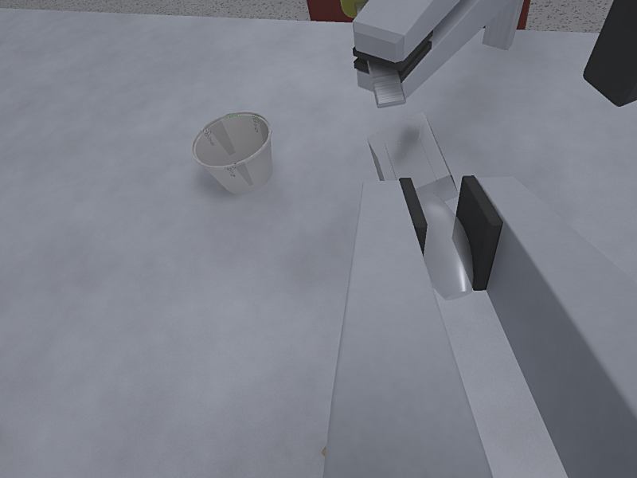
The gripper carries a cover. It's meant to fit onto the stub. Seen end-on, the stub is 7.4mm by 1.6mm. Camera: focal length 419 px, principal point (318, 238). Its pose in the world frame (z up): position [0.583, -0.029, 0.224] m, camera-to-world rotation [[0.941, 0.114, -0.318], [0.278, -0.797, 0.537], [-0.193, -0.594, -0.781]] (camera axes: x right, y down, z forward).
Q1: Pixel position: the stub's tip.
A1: (391, 104)

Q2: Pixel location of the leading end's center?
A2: (399, 135)

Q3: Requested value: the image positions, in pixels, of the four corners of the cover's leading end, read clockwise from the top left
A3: (366, 137), (423, 110), (432, 133), (377, 158)

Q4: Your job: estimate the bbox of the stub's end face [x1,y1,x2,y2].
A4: [377, 99, 406, 108]

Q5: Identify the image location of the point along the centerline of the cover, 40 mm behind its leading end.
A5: (453, 282)

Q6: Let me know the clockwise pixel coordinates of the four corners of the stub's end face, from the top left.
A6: (377, 104), (406, 99), (405, 104), (377, 108)

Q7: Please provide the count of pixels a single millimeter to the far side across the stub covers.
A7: 3.0

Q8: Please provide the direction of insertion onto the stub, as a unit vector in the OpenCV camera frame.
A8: [-0.08, -0.84, 0.53]

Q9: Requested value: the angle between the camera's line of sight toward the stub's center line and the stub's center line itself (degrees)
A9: 42°

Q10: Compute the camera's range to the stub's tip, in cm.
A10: 11.3 cm

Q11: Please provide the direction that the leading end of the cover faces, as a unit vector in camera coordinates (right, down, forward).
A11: [-0.14, -0.82, 0.56]

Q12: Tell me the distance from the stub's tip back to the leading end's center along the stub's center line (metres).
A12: 0.011 m

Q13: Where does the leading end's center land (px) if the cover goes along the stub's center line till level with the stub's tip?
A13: (391, 104)

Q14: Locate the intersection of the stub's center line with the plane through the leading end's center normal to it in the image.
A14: (399, 135)

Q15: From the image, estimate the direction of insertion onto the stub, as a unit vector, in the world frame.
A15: [-0.34, 0.94, 0.10]

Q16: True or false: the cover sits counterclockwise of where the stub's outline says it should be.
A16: True.

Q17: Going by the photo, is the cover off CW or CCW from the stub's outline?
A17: It's off 18° CCW.

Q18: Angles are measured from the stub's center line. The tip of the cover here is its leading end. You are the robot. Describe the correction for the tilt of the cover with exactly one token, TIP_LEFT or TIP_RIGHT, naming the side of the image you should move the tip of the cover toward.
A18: TIP_RIGHT

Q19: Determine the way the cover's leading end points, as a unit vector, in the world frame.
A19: [-0.40, 0.91, 0.08]

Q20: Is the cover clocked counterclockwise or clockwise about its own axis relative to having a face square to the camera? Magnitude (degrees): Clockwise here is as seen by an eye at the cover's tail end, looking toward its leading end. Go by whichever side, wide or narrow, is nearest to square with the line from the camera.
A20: counterclockwise, 3°

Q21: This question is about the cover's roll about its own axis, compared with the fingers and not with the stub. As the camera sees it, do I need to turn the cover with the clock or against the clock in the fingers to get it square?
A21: with

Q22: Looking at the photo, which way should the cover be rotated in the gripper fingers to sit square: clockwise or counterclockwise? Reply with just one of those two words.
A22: clockwise

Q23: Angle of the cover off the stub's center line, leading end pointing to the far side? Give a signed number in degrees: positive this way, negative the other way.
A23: 1

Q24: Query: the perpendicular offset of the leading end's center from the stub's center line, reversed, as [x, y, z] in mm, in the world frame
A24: [-0.1, 0.0, 0.0]

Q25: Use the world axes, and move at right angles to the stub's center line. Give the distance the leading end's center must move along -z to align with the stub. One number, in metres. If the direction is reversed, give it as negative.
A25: 0.000
